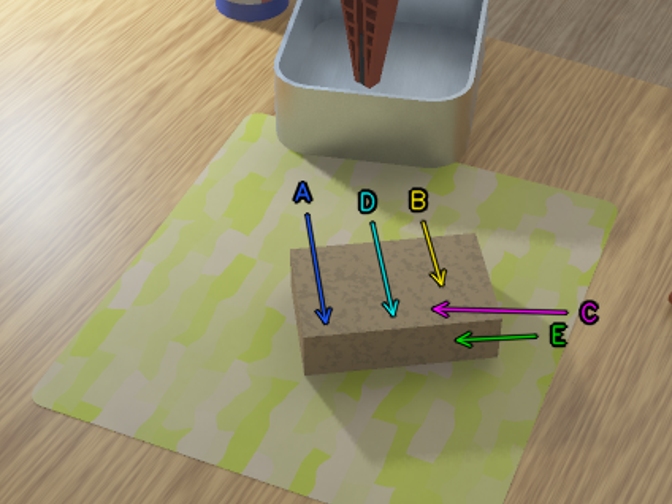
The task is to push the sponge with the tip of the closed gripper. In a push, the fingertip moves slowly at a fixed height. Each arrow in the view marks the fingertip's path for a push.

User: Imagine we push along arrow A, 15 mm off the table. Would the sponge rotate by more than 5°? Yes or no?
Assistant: Yes
